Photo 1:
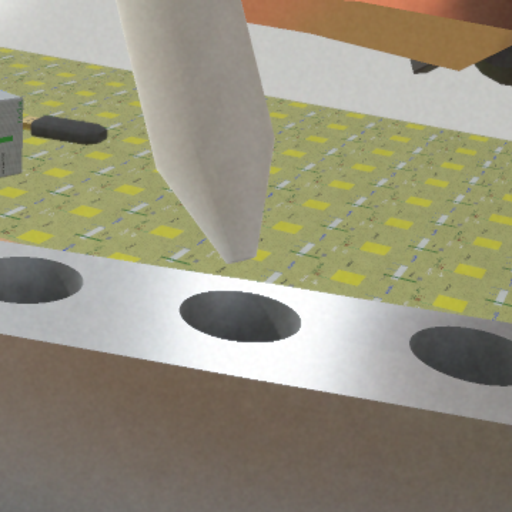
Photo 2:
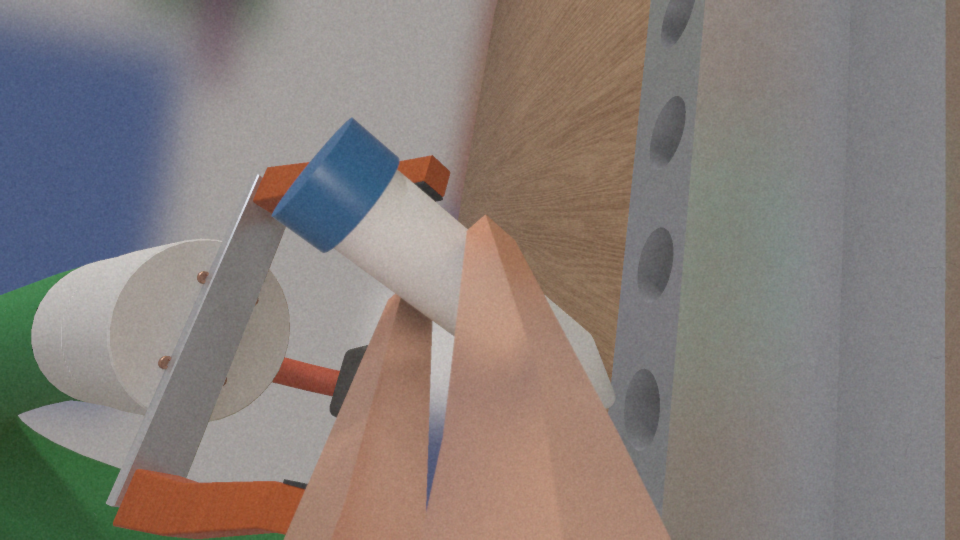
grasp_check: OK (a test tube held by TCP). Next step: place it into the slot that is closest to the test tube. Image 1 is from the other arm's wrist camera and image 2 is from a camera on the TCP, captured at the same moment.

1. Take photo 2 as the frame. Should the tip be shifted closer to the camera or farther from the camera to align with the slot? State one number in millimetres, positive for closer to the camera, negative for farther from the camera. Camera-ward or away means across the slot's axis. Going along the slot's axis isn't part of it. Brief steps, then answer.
Photo 2: tip at (607, 399), slot at (640, 408)
Photo 1: tip at (241, 260), slot at (240, 315)
Let g be the gap along the axis, d the offset away from photo 2's camera, and s the offset downward in photo 2
s ≈ -1.0 mm
In photo 2 it looks 8.2 mm out along the axis: 0.91 g + 0.42 d = 8.2
In photo 1 it looks 8.9 mm out along the axis: 0.91 g - 0.41 d - 0.02 s = 8.9
Solving: g = 9.4 mm, d = -0.8 mm
Answer: -0.8
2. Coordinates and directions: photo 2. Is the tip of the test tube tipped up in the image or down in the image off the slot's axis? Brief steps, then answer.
Tip at (607, 399)
50 mm back along its center line: (465, 287)
If it were straight, that would be at (410, 371)
The difference has a component of 83.9 px up in the image
At about 4.4 px/mm, that's 83.9 / 4.4 = 19.1 mm
Its back end leans asin(19.1 / 50) = 22° that way, so its tip points down in the image
Answer: Down
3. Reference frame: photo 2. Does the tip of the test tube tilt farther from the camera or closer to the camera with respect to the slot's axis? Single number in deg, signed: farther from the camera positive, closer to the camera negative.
25
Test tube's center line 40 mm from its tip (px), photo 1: (183, 21)
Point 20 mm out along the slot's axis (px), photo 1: (255, 199)
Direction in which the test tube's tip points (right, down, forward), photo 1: [0.24, 0.97, -0.02]
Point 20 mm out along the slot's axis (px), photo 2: (565, 398)
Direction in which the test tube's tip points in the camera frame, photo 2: [0.71, 0.58, 0.40]
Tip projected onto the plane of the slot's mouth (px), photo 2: (642, 404)
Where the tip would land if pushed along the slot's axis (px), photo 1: (234, 312)
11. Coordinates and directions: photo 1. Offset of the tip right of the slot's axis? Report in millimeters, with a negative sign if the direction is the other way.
-1.0
